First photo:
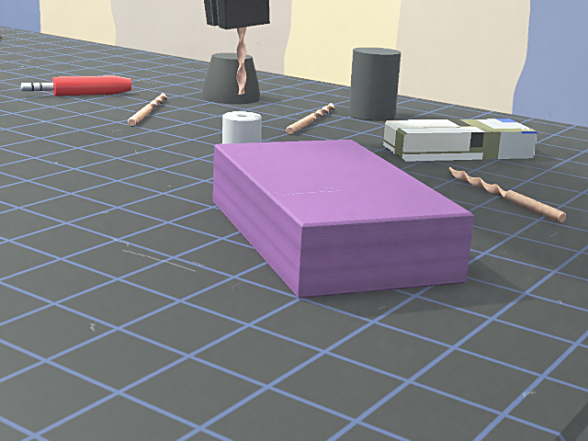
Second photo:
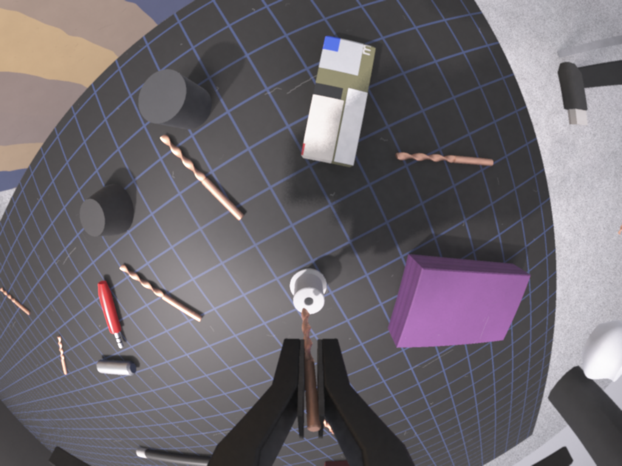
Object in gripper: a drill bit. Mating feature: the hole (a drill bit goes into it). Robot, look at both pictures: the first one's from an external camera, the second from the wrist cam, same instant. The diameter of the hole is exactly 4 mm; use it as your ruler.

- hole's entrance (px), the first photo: (242, 115)
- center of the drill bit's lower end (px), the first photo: (241, 93)
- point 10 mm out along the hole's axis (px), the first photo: (243, 86)
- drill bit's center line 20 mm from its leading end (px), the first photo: (241, 34)
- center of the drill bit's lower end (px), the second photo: (305, 310)
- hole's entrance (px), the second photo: (309, 301)
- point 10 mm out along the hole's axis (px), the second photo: (309, 314)
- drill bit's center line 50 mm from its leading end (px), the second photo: (313, 418)
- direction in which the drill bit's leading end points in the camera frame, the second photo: [-0.06, -0.32, 0.94]
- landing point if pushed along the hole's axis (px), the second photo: (305, 301)
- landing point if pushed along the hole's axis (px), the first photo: (240, 114)

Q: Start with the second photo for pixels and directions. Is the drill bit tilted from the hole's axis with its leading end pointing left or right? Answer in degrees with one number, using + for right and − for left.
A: -2

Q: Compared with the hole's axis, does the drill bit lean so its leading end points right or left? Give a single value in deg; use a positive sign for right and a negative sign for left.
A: -2

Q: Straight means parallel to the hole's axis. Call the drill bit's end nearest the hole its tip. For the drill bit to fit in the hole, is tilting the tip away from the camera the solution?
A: Yes

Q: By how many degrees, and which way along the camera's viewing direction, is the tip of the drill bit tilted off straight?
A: 3° toward the camera
